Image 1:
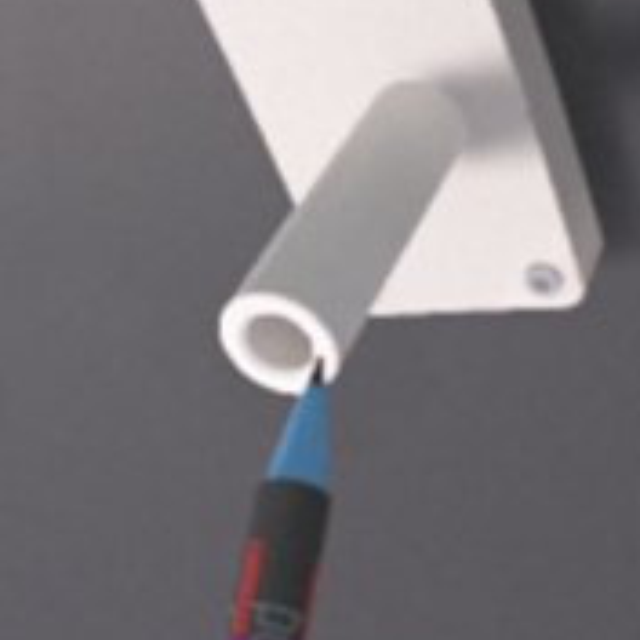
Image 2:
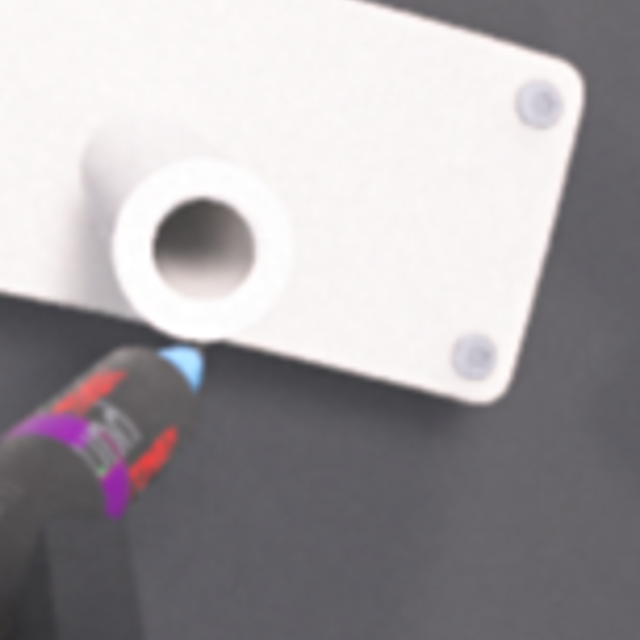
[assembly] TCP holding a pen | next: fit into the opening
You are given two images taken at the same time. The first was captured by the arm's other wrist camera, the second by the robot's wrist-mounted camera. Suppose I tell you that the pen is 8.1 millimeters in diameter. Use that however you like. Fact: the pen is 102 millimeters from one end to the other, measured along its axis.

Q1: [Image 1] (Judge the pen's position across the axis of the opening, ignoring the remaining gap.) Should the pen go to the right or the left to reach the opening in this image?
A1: The left
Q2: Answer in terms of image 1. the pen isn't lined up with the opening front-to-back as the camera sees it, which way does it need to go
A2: back, away from the camera
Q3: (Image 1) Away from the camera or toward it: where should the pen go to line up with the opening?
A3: Away from it
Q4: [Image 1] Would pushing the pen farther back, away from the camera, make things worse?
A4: No
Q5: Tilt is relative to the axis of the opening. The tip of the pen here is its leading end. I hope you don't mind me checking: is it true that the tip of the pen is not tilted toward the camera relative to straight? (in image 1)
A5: No
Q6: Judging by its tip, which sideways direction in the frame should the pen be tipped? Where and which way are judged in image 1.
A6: Right
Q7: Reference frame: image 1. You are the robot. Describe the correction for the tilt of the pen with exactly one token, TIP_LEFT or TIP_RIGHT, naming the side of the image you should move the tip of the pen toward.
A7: TIP_RIGHT
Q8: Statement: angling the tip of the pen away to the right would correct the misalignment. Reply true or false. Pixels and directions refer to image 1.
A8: true
